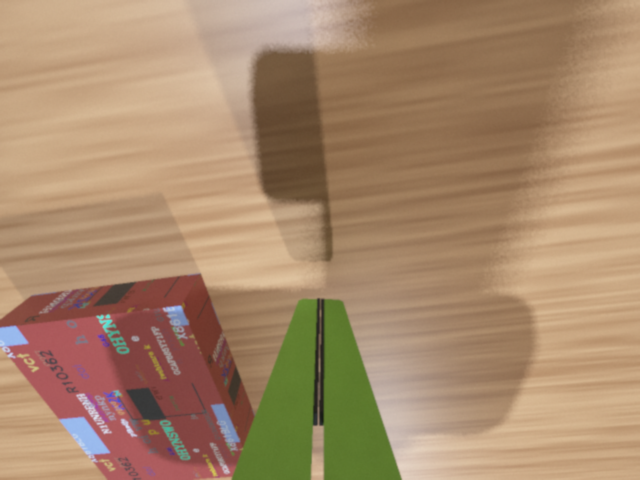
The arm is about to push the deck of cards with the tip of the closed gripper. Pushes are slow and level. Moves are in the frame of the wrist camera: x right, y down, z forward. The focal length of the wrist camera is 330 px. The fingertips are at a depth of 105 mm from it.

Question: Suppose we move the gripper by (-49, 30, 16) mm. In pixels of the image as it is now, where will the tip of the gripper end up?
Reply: (187, 375)

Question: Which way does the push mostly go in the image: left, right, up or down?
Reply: left

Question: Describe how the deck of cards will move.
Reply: It slides along with almost no turn.

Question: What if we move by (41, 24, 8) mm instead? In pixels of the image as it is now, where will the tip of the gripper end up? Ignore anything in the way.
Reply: (439, 367)
